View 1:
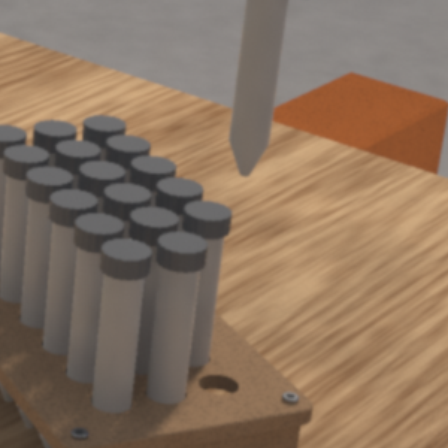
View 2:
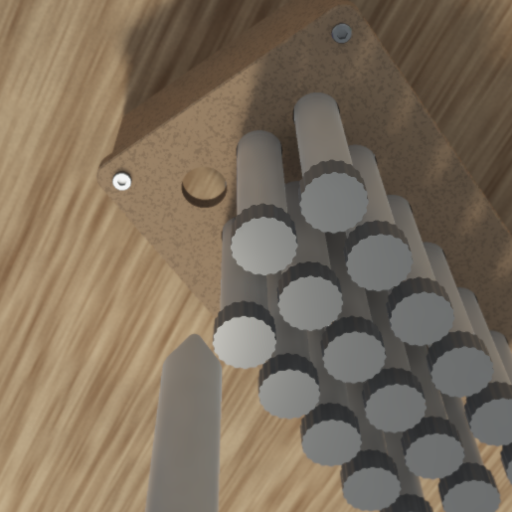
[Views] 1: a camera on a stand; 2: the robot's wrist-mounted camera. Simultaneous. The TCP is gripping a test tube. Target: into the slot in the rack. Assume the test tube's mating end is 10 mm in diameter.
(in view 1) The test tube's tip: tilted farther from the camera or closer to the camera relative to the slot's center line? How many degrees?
0°
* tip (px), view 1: [244, 174]
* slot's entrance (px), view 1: [218, 384]
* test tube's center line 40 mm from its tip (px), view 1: [264, 21]
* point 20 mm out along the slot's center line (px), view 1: [227, 317]
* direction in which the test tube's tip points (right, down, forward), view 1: [-0.07, 0.91, 0.42]
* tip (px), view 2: [194, 339]
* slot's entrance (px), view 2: [204, 187]
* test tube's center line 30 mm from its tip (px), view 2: [185, 460]
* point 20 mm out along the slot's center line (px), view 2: [201, 229]
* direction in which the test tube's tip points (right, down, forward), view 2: [0.00, -0.43, 0.90]
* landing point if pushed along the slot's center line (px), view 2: [205, 188]
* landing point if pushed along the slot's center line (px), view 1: [218, 384]

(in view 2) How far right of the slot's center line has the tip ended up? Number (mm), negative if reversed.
0.2
